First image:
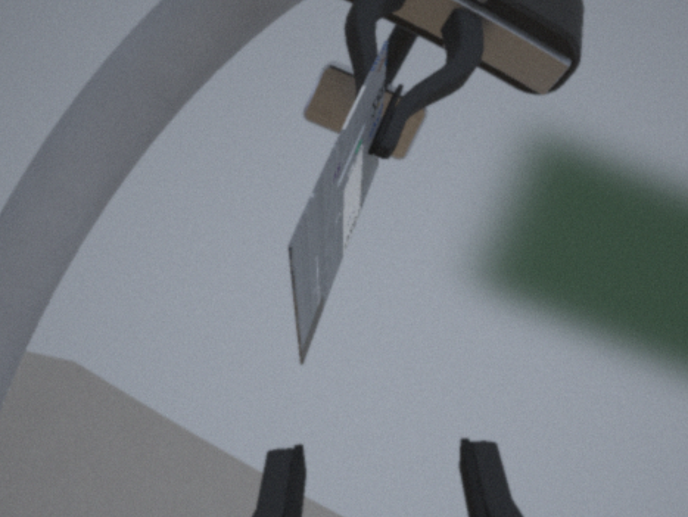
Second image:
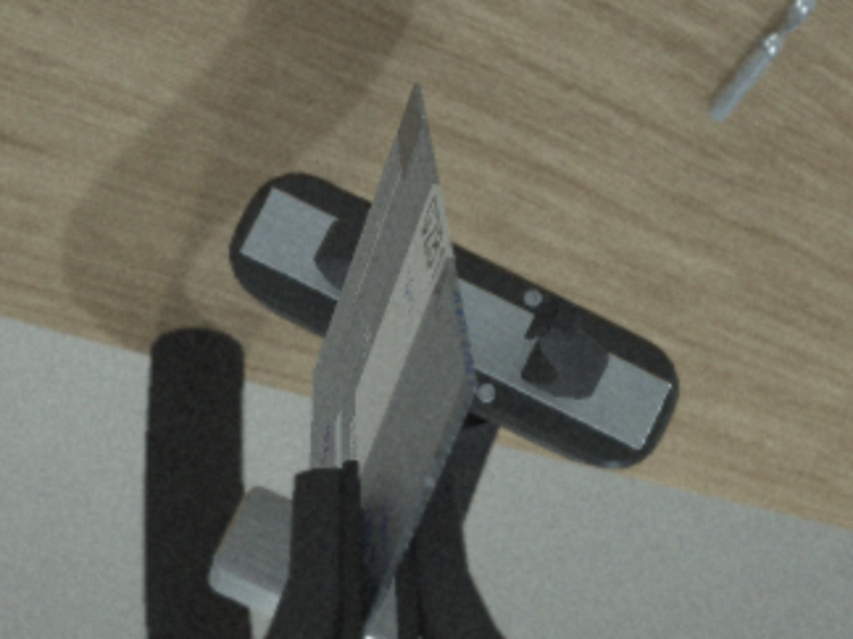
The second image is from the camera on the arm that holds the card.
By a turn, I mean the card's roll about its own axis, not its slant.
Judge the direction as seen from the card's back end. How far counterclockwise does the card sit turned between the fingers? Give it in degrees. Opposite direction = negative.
-20
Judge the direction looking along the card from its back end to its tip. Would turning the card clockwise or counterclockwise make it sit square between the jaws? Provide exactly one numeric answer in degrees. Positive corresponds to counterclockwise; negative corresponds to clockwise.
+20
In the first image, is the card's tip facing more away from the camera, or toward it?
Toward
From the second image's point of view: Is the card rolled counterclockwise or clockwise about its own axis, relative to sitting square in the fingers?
Clockwise
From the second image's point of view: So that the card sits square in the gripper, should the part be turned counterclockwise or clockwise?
Counterclockwise
